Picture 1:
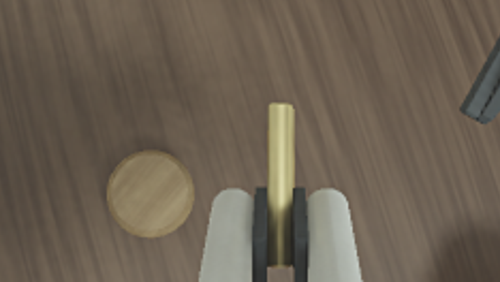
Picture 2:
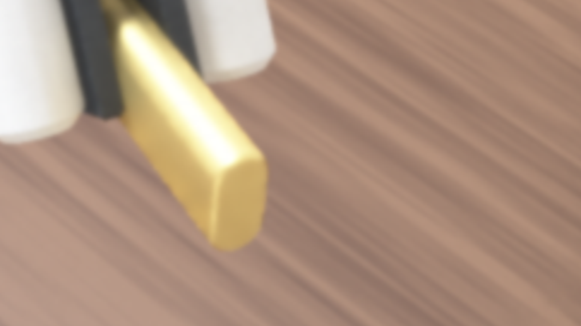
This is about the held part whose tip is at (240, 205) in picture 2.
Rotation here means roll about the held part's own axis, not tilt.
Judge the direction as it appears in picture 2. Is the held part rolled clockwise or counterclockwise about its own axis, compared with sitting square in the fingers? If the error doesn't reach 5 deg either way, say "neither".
neither

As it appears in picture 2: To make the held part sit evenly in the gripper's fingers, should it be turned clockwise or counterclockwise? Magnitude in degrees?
counterclockwise, 4 deg
